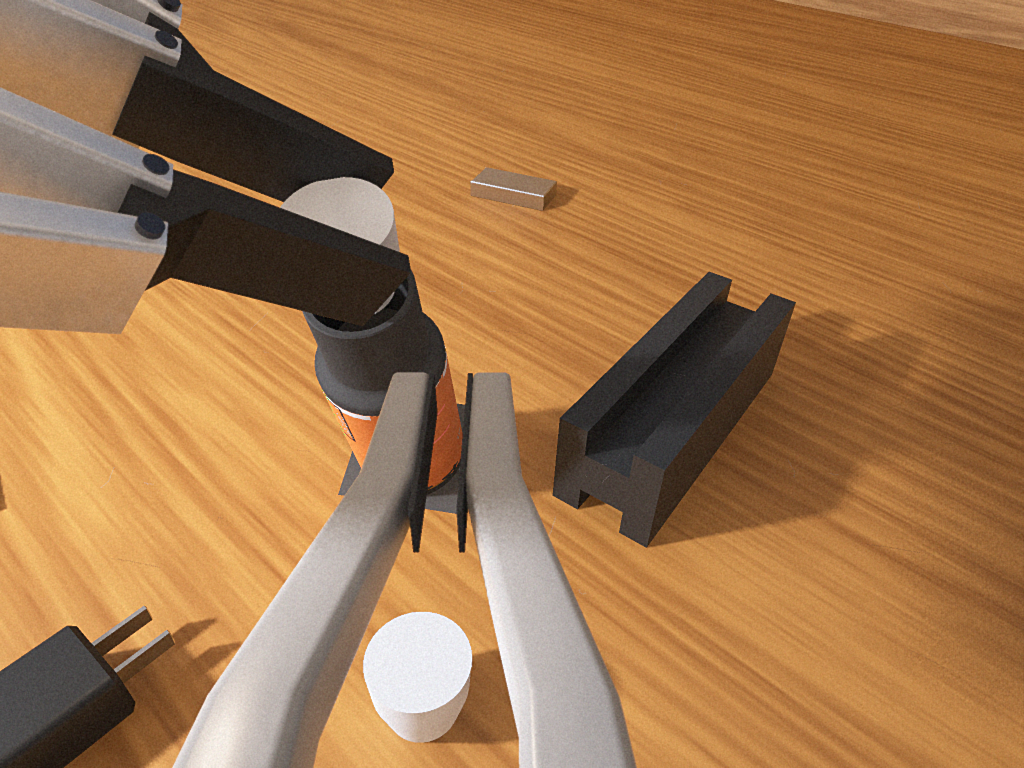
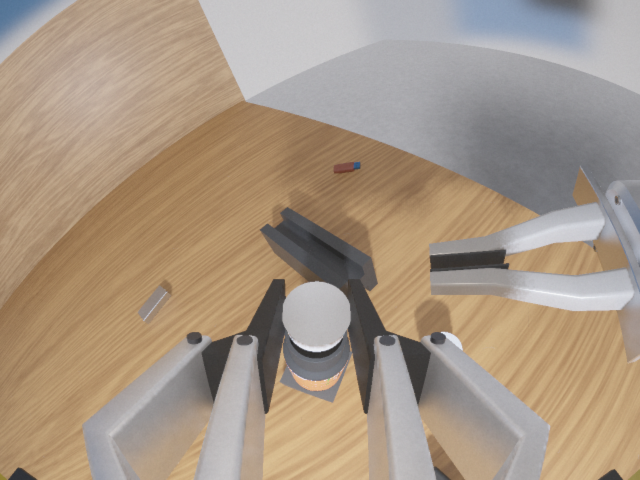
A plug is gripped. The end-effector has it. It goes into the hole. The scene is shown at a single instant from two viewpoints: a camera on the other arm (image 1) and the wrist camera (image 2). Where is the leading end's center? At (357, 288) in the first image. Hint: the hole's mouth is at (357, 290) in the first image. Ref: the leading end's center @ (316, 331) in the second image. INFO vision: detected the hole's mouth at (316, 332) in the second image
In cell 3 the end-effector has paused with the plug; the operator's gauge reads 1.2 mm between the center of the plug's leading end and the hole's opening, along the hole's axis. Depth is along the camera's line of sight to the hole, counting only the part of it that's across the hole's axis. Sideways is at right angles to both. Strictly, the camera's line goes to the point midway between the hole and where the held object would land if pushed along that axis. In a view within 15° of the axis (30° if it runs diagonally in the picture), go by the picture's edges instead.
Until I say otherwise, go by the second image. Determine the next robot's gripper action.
It's lined up and straight, so guide it straight in.
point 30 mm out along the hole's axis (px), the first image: (331, 211)
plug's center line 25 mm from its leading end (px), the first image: (334, 223)
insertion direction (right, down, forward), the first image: [0.03, 0.52, 0.85]
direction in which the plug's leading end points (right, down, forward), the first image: [0.03, 0.52, 0.86]
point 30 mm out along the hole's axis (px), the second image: (315, 310)
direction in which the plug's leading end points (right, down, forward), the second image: [-0.01, 0.58, 0.82]
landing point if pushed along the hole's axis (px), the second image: (316, 332)
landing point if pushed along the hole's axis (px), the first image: (358, 290)
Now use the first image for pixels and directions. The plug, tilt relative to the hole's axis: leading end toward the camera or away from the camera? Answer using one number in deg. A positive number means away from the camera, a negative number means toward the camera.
0
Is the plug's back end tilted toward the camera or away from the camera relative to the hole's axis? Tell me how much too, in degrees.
0°
